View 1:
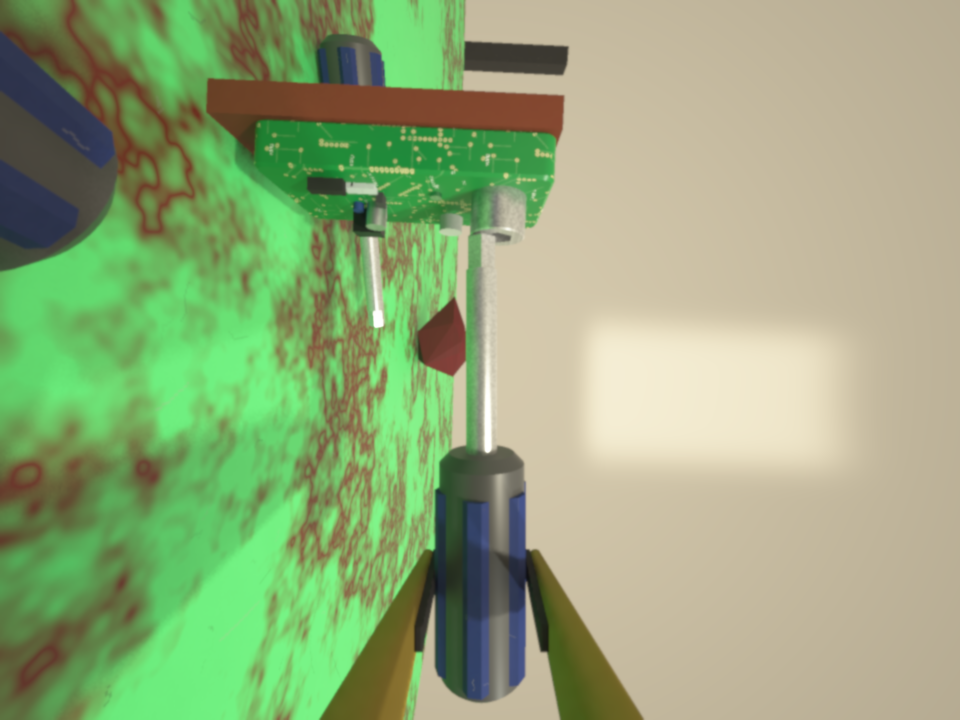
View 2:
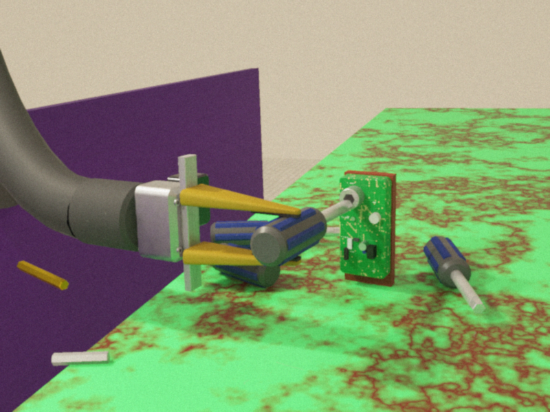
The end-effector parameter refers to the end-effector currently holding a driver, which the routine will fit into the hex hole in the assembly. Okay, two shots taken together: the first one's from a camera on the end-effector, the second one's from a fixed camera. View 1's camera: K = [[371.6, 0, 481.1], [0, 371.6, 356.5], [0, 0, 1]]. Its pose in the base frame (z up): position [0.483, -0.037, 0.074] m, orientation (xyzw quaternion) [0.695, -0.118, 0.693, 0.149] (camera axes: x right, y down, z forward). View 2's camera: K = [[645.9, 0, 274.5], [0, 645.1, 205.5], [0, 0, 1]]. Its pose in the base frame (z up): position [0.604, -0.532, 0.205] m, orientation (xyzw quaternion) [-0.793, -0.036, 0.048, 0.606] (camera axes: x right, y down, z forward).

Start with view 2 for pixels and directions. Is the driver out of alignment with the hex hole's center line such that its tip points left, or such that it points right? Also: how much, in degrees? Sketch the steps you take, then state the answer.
Tip at (347, 205)
50 mm back along its center line: (320, 219)
If it were straight, that would be at (320, 222)
The difference has a component of 0.2 px left
At about 1.3 px/mm, that's 0.2 / 1.3 = 0.2 mm
Its back end leans asin(0.2 / 50) = 0° that way
So: 0°

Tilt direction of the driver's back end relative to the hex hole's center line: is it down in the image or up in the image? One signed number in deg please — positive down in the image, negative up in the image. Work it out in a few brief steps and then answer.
Tip at (347, 205)
50 mm back along its center line: (320, 219)
If it were straight, that would be at (320, 222)
The difference has a component of 3.0 px up in the image
At about 1.34 px/mm, that's 3.0 / 1.34 = 2.2 mm
Its back end leans asin(2.2 / 50) = 3° that way, so its tip points down in the image
So: -3

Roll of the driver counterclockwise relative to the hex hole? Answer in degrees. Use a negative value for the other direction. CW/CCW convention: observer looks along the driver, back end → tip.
0

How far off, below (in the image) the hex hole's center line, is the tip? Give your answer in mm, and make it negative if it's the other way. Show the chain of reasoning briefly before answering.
Tip at (347, 205), hex hole at (348, 199)
Gap along the axis ≈ 0.3 mm
Pushed straight in, it lands at (347, 205)
Its miss has a component of 5.8 px down in the image
Scale that way ≈ 1.24 px/mm
Offset = 5.8 / 1.24 = 4.7 mm
So: 4.7
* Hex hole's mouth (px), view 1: (497, 237)
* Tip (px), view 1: (481, 237)
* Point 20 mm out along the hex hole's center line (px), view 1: (494, 304)
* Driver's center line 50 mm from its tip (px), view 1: (481, 405)
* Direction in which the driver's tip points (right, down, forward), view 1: [0.00, -1.00, 0.00]
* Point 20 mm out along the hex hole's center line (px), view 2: (338, 205)
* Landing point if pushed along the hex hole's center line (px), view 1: (481, 235)
